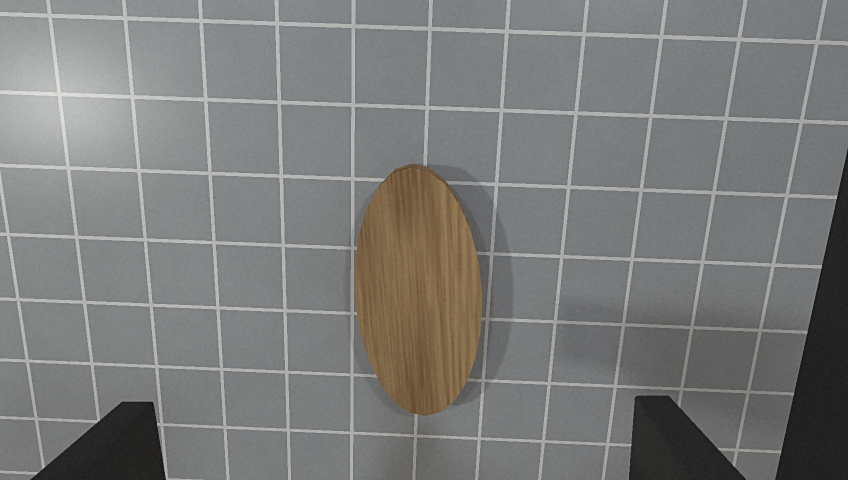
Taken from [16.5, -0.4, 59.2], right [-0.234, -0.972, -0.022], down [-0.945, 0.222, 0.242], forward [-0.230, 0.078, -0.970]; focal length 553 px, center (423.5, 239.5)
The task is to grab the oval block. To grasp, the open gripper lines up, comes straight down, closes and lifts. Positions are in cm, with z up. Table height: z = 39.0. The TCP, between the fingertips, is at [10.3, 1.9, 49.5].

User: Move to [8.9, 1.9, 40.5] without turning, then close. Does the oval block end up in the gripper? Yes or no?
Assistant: No

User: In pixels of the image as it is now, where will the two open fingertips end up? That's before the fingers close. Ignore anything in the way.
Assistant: [292, 328] and [552, 324]

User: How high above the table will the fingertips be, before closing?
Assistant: 1.5 cm

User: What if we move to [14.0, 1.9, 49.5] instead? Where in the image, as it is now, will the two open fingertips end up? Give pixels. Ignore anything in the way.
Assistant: [91, 271] and [601, 262]

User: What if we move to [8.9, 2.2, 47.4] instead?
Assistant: [211, 441] and [599, 437]

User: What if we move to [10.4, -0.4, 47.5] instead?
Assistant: [291, 367] and [702, 362]

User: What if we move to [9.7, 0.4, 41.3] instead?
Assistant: [321, 306] and [595, 301]

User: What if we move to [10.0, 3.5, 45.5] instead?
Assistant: [181, 376] and [524, 371]
